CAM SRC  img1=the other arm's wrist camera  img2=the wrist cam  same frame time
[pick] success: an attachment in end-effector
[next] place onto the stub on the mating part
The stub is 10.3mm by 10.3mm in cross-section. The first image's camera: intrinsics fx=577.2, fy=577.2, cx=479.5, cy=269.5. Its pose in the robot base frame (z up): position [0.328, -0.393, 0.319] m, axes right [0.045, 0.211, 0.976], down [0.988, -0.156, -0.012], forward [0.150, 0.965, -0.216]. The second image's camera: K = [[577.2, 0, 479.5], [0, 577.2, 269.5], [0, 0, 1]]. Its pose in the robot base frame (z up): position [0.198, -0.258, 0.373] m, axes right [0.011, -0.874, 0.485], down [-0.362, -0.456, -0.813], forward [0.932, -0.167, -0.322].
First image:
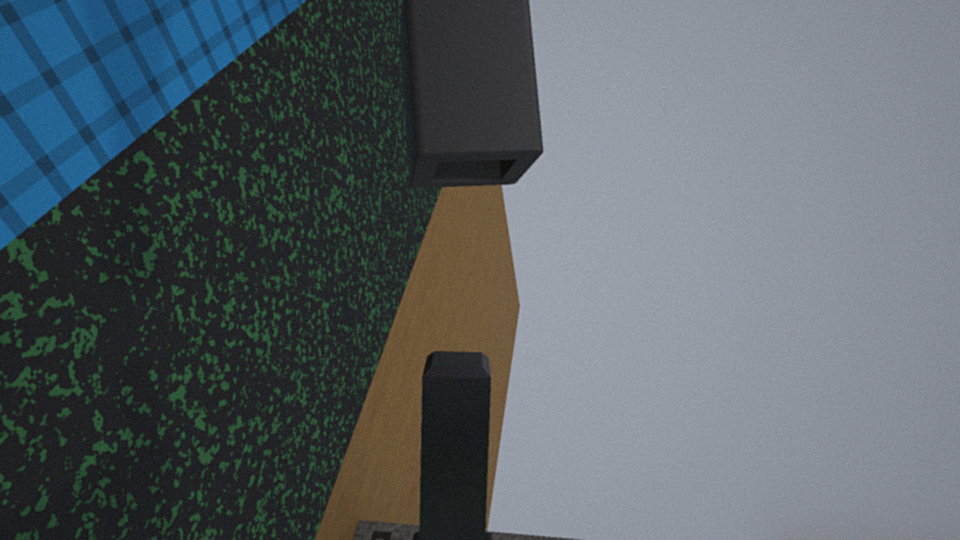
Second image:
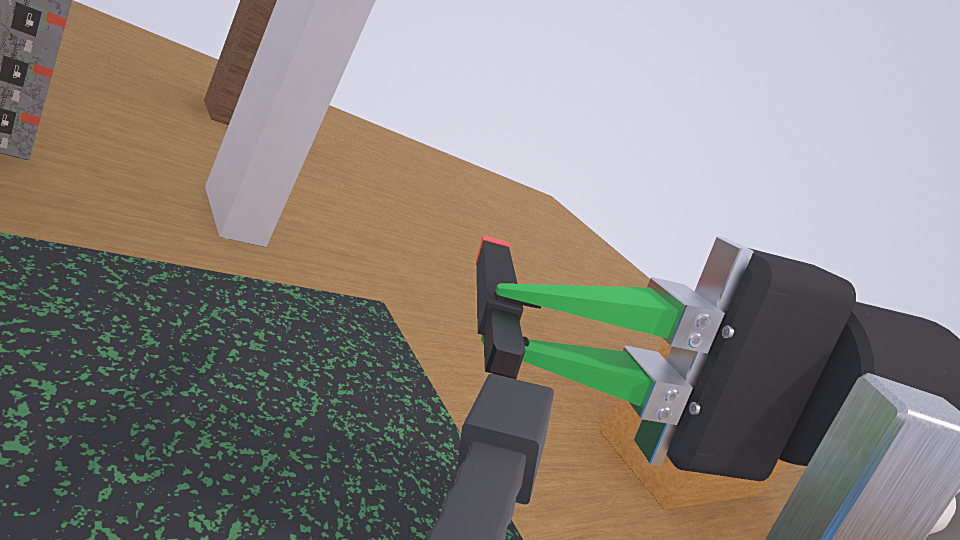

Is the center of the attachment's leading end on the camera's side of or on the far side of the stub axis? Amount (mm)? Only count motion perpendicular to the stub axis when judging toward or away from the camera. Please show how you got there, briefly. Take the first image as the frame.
The first image: leading end at (472, 171), stub at (457, 358)
The second image: leading end at (516, 408), stub at (505, 363)
Let g be the gap along the axis, d the offset away from the first image's camera, and s the offset to the right in the first image
s ≈ 1.4 mm
In the first image it looks 27.4 mm out along the axis: 0.95 g + 0.3 d = 27.4
In the second image it looks 1.6 mm across the axis (right is positive): -0.92 d + 0.38 s = 1.6
Solving: g = 29.2 mm, d = -1.2 mm
=> camera's side, 1.2 mm
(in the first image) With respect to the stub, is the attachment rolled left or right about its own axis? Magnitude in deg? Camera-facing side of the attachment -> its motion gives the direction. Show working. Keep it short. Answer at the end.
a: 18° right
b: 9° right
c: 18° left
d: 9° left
Across its leading end, its midline runs from (412, 173) to (529, 169)
Matched to the stub, that would run from (412, 176) to (531, 167)
So it's rolled about 9° right
=> b
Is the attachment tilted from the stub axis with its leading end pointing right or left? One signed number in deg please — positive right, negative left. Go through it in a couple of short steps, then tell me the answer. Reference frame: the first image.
Leading end at (472, 171)
20 mm back along its center line: (461, 43)
If it were straight, that would be at (476, 30)
The difference has a component of 14.7 px left
At about 6.8 px/mm, that's 14.7 / 6.8 = 2.2 mm
Its back end leans asin(2.2 / 20) = 6° that way, so its leading end points right
=> 6
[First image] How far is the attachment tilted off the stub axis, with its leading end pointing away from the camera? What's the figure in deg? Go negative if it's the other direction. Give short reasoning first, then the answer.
If it were straight, the attachment would be seen about 91° from end-on
It's seen about 105° from end-on
Its back end leans 105 - 91 = 14° away from the camera, so its leading end points towards the camera
=> -14
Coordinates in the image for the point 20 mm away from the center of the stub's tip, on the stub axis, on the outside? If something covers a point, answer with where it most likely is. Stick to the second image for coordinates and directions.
(509, 395)
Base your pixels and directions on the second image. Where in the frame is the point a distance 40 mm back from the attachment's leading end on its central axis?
(476, 516)
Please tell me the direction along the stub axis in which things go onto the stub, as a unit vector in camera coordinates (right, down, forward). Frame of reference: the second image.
[-0.01, -0.29, 0.96]
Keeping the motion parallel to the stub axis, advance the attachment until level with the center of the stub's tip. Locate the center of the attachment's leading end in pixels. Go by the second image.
(510, 360)
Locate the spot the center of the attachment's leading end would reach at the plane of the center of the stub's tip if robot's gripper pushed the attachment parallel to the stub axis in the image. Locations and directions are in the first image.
(466, 361)
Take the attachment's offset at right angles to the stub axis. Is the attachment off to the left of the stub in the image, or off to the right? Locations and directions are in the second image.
It's off to the right.
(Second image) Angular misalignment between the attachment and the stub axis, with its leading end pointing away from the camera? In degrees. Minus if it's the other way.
0
